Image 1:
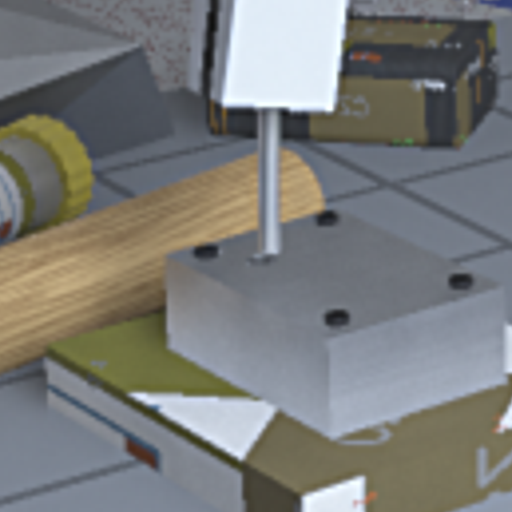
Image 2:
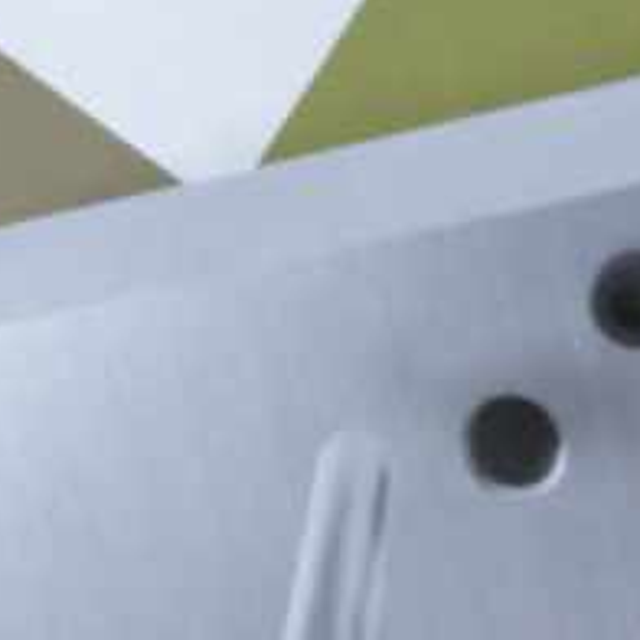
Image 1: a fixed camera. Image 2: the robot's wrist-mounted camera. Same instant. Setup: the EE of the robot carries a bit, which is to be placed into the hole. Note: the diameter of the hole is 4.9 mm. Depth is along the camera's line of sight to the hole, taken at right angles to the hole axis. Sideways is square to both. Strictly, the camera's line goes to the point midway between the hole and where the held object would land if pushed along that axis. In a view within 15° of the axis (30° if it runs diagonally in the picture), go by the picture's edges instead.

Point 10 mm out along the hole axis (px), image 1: (260, 206)
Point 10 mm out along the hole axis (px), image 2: (475, 566)
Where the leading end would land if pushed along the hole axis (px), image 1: (269, 273)
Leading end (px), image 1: (268, 252)

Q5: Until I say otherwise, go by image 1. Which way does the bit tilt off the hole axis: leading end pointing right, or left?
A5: Left
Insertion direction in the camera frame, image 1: [0.01, 0.98, 0.20]
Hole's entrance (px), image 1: (262, 259)
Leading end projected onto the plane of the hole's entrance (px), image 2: (377, 418)
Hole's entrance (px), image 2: (513, 446)
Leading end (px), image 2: (358, 459)

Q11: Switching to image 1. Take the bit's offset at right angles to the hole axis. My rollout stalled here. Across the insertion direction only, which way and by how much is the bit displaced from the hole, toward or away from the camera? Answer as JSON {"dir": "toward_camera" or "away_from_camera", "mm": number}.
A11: {"dir": "toward_camera", "mm": 7.1}

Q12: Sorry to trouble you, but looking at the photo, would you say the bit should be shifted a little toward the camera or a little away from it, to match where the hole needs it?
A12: away
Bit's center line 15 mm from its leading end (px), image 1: (268, 168)

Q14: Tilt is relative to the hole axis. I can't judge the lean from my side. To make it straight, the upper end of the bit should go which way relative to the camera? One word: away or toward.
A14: toward
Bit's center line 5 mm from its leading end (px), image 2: (347, 528)
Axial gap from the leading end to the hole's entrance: 3.8 mm

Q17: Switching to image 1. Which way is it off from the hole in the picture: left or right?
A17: Right

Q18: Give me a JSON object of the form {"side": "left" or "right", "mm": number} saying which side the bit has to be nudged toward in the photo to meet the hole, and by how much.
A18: {"side": "left", "mm": 1.1}
